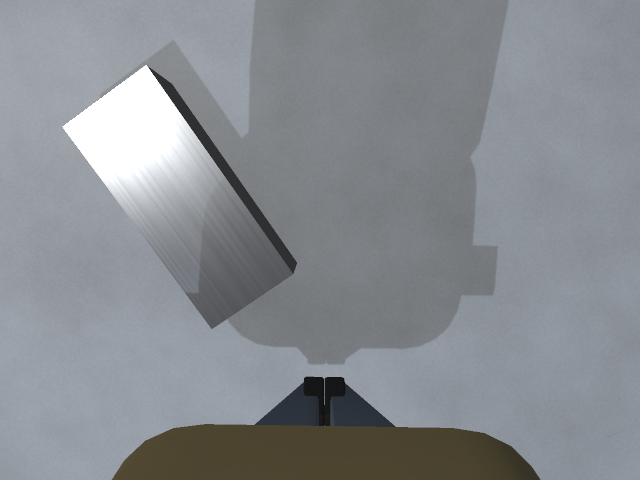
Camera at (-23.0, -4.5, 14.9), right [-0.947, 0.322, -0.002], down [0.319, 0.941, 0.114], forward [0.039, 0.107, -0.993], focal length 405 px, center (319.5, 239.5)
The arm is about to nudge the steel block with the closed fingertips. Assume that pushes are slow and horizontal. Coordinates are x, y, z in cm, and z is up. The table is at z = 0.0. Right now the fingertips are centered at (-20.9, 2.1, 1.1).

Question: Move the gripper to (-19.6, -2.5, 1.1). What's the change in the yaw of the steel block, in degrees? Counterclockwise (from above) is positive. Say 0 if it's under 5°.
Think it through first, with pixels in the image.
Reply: The push goes from (324, 386) to (245, 278).
In the image, it goes mostly up.
The center of mass is at (191, 201).
The push's line passes through the center of mass.
Pushing up, through the center of mass, slides it with almost no turn.
Answer: 0
